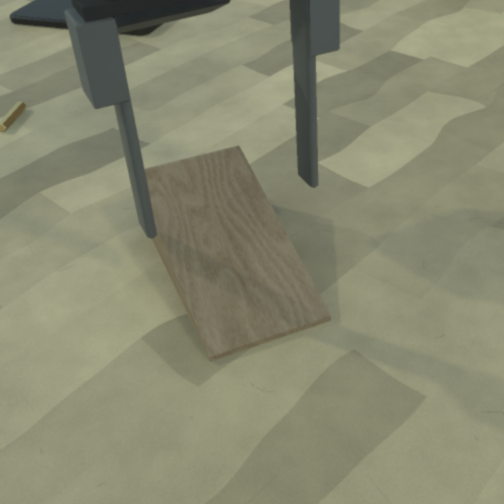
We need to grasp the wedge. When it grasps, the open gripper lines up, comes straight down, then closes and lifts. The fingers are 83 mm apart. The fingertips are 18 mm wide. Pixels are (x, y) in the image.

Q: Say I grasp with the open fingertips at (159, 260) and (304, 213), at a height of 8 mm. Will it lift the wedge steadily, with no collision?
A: Yes
